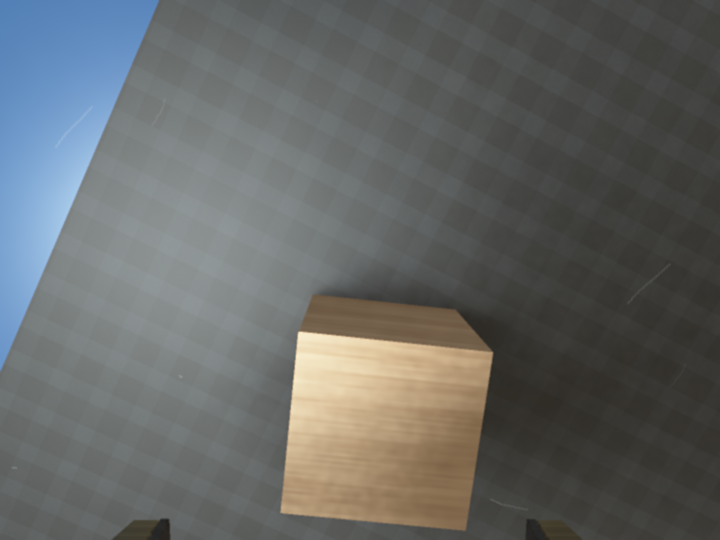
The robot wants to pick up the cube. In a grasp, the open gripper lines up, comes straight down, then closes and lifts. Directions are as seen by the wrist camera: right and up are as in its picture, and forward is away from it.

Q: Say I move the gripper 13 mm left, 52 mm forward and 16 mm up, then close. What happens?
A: A finger hits the cube on the way in.

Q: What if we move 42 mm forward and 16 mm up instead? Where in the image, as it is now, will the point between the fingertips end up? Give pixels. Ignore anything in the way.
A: (351, 423)

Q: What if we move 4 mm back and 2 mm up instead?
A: (348, 534)

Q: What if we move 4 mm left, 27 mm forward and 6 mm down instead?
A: (336, 512)

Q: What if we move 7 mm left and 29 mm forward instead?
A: (326, 488)

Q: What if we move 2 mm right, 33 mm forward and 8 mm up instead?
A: (357, 457)
